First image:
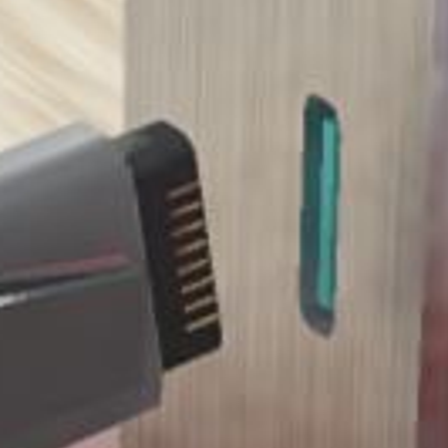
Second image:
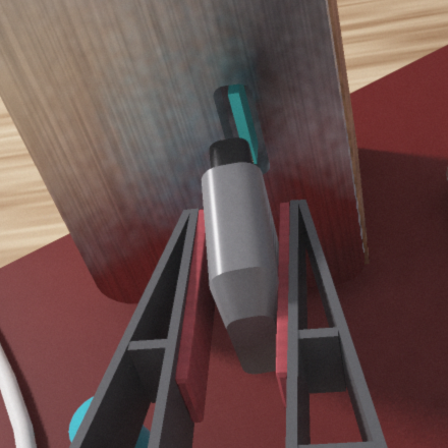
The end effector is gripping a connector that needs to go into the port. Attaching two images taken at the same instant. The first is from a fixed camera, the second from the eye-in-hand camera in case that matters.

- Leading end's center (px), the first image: [190, 235]
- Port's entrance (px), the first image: [319, 216]
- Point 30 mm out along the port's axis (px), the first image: [46, 260]
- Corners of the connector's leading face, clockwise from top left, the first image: [153, 111], [195, 136], [226, 356], [185, 329]
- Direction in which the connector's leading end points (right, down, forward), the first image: [0.76, -0.34, 0.55]
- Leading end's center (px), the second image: [237, 177]
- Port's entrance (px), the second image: [242, 132]
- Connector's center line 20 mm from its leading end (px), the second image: [248, 264]
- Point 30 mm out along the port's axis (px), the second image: [233, 236]
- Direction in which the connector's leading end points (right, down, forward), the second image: [-0.13, -0.73, 0.67]
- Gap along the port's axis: 14.4 mm
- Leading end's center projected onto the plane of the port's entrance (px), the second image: [241, 132]
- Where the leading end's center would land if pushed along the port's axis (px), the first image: [318, 214]
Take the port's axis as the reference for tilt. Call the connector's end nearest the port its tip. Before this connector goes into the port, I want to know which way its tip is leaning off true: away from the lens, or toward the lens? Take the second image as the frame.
Toward the lens
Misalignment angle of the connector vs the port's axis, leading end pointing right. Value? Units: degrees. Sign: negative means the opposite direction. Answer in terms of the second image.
-9.4
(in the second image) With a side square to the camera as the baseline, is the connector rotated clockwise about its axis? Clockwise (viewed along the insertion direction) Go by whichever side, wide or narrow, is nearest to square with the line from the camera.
No
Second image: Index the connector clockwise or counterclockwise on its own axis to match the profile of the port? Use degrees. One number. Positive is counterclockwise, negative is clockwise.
2.0
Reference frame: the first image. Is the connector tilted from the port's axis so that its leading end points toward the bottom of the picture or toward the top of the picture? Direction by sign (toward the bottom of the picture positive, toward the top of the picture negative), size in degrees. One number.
-12.4
